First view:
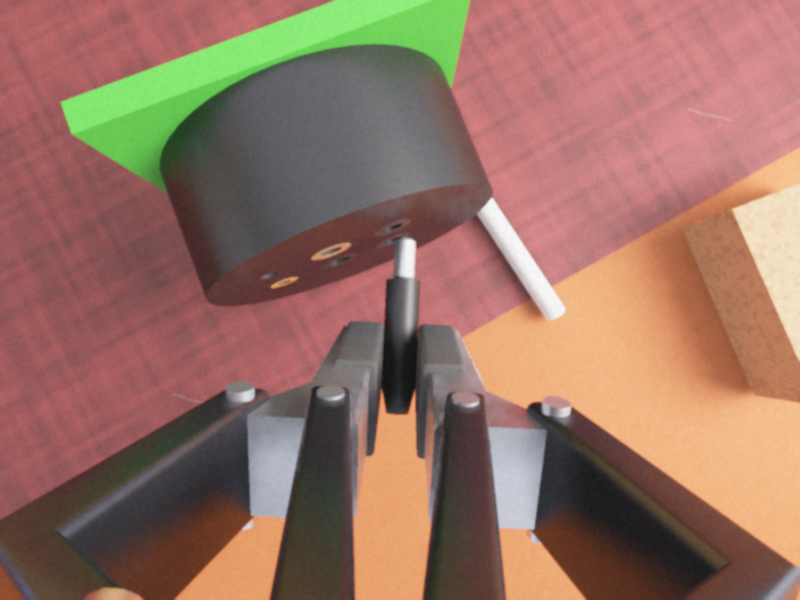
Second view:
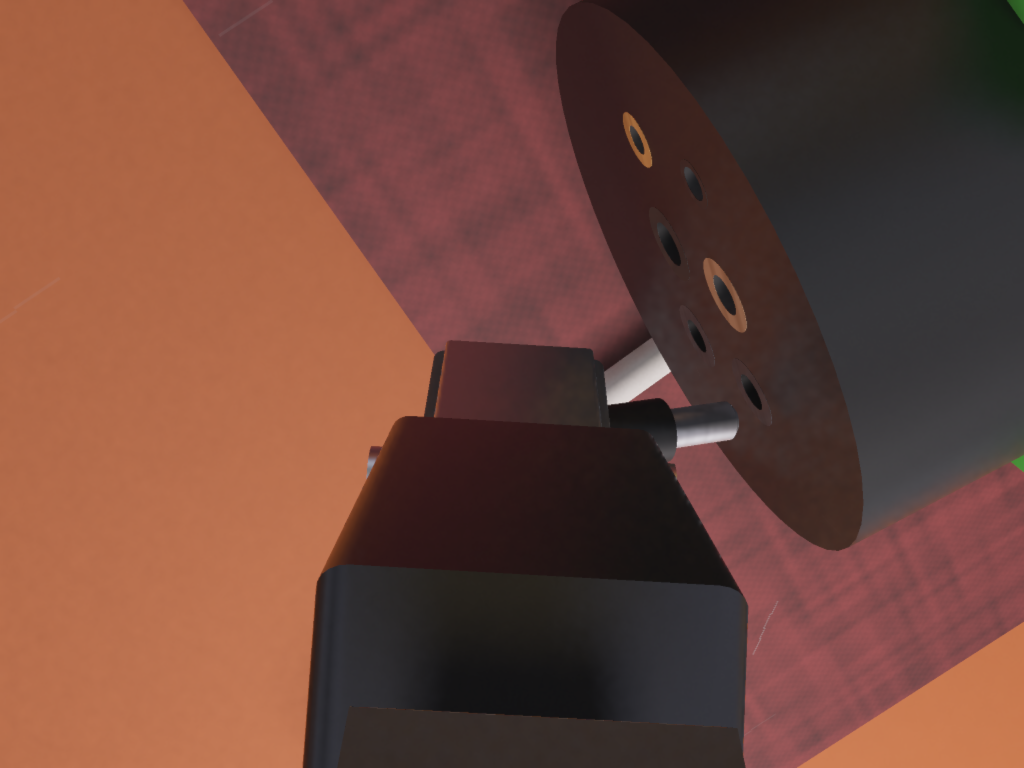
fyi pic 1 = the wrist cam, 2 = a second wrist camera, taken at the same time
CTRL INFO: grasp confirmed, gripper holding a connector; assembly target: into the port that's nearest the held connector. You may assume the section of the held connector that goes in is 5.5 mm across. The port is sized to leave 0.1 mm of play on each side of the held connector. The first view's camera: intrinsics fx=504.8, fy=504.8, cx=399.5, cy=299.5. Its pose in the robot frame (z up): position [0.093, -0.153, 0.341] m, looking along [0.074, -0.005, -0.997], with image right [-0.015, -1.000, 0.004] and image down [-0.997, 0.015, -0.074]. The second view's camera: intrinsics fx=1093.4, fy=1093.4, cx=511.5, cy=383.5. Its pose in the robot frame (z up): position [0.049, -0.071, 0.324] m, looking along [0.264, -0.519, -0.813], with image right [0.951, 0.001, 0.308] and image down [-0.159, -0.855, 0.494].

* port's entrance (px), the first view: [392, 227]
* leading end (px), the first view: [405, 239]
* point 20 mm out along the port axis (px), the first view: [420, 298]
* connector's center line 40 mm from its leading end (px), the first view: [398, 393]
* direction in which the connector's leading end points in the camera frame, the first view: [0.05, -0.99, 0.10]
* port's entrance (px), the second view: [751, 392]
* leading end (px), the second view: [731, 419]
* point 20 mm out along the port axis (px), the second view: [626, 456]
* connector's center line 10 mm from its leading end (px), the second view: [668, 429]
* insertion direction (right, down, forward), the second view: [0.89, -0.45, 0.07]
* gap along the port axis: 4 mm
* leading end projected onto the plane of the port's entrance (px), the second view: [758, 406]
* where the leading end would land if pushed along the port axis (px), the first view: [399, 224]

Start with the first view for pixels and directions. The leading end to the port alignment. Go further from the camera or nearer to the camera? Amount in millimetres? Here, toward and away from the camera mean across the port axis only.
further, 1 mm

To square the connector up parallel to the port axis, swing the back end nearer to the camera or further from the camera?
further

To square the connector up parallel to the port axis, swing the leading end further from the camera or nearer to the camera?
nearer

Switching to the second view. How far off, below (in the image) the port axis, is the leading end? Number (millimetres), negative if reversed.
2

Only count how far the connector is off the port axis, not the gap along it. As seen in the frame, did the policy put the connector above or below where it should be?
Below

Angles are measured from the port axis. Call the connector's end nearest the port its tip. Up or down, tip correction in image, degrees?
Up 17°

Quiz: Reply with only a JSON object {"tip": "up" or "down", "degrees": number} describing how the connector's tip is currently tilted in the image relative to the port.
{"tip": "down", "degrees": 17}
